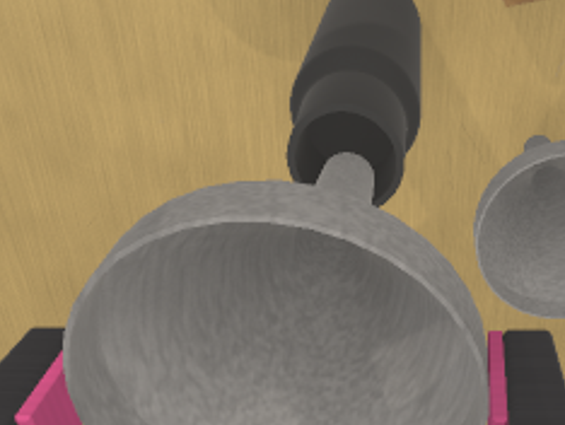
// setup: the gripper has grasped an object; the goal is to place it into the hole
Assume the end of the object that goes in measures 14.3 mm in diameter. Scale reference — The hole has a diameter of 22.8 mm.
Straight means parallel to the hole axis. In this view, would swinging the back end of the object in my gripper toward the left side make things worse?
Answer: Yes

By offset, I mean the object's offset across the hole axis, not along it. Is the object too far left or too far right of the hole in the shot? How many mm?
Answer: Right, 1.2 mm

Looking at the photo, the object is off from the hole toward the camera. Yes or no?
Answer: No

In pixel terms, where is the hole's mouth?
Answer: (346, 161)

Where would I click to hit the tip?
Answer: (348, 177)

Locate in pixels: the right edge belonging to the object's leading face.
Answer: (373, 183)

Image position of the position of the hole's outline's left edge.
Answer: (295, 149)

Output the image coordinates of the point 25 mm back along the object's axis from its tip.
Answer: (333, 229)

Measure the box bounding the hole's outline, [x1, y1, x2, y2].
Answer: [294, 112, 396, 207]

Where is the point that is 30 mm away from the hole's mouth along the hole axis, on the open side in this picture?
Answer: (333, 222)

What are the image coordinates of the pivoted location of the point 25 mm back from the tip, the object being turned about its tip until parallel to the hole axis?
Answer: (339, 229)

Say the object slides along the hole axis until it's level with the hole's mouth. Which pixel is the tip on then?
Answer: (350, 169)
